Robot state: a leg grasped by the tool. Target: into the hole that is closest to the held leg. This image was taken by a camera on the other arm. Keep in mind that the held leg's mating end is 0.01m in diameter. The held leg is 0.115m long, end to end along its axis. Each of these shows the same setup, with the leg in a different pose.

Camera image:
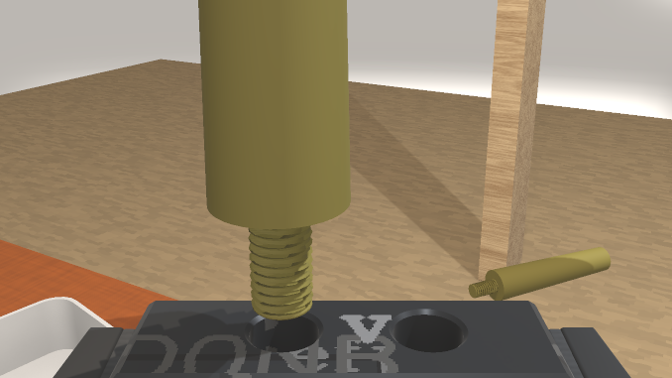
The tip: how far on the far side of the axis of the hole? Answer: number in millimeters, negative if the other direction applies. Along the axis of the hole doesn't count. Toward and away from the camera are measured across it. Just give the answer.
-2

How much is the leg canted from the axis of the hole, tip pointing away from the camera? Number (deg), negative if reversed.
0

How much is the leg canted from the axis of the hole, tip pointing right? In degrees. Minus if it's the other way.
0
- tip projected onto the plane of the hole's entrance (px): (283, 334)

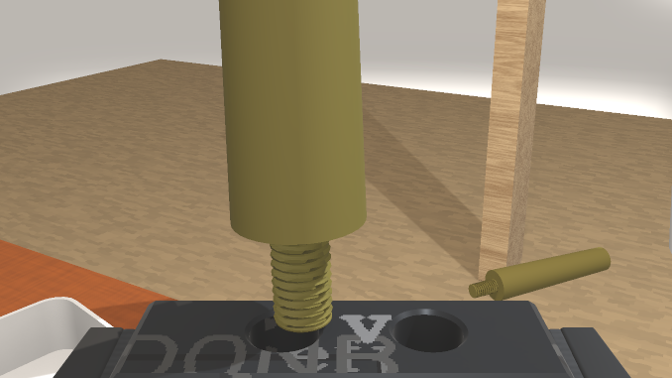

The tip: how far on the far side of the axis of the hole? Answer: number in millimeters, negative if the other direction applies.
2

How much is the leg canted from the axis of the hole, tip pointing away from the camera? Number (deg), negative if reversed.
-2

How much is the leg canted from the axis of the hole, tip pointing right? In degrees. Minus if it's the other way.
1
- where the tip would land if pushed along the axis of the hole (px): (303, 322)
